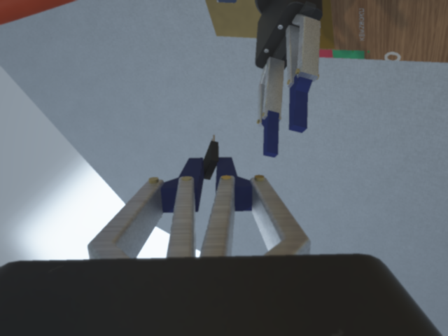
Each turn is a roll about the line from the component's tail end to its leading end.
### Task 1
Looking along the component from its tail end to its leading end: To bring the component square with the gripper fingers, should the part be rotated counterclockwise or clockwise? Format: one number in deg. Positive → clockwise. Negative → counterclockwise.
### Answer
-17.9
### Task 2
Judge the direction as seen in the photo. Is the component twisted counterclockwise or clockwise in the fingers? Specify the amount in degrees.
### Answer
clockwise, 17.9°
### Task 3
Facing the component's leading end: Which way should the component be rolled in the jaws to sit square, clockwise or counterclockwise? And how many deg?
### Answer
clockwise, 17.9°
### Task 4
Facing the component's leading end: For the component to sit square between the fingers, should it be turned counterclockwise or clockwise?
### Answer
clockwise
